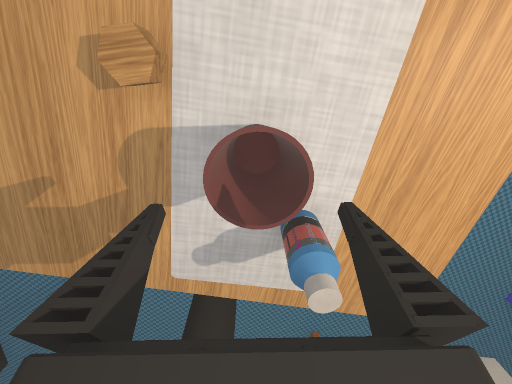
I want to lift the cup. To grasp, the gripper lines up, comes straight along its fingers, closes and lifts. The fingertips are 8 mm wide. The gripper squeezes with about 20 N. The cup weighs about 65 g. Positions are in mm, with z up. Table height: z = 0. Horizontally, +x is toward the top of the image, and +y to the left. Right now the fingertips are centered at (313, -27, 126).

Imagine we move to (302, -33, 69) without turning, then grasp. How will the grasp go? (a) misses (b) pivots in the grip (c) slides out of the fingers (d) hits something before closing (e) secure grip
e
